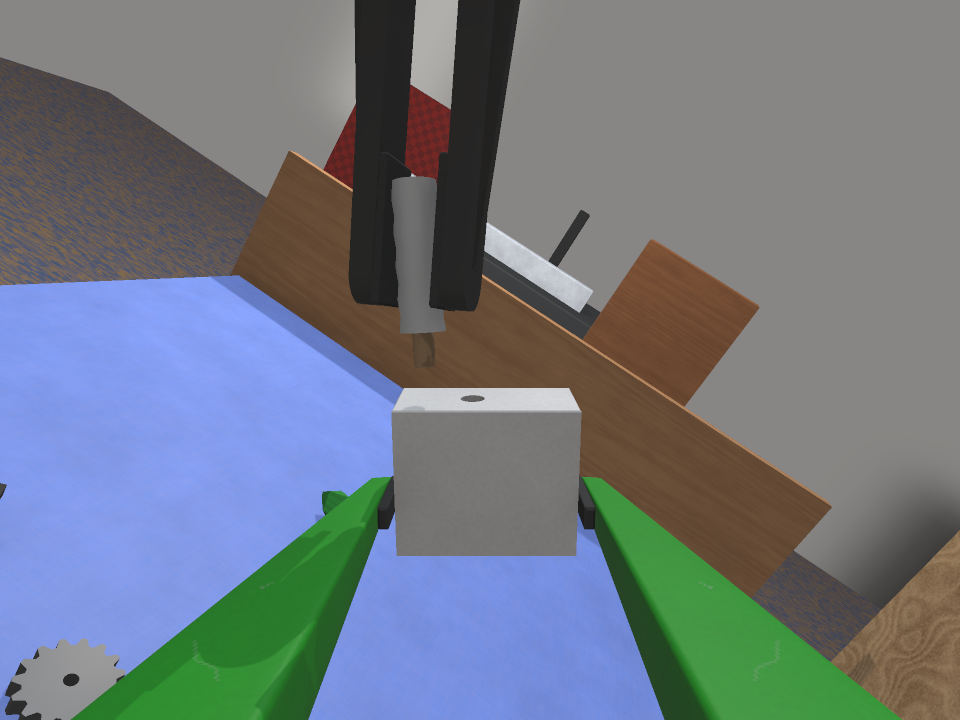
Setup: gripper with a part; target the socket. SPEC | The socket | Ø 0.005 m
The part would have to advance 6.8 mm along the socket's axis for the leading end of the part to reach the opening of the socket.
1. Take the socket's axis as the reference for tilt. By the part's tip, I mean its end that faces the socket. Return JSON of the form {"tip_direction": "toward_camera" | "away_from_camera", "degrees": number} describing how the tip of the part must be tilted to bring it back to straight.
{"tip_direction": "away_from_camera", "degrees": 7}
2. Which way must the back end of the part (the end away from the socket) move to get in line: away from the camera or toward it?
Toward it
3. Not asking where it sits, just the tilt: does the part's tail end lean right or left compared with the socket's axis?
Left
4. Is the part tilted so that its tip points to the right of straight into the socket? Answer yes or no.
yes
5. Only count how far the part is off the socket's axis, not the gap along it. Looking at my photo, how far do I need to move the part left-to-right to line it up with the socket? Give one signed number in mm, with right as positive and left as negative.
+9.8 mm
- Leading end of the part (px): [425, 366]
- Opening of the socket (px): [472, 398]
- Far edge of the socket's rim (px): [472, 395]
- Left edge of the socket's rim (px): [460, 398]
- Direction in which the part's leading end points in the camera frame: [0.05, 0.99, 0.11]
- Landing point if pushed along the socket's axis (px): [425, 398]
